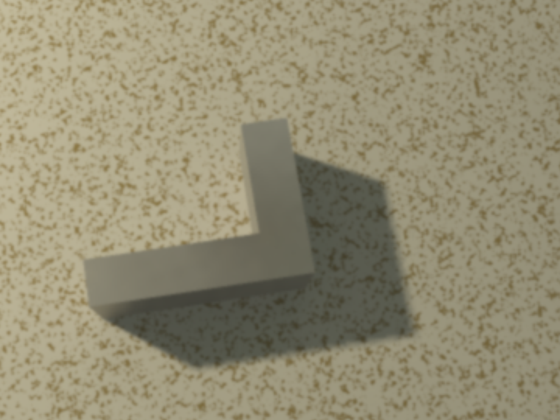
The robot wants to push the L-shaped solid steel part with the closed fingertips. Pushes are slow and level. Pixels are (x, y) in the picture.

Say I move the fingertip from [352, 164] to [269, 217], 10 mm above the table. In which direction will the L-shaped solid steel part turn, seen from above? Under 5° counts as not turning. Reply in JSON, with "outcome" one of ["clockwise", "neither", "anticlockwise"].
{"outcome": "neither"}
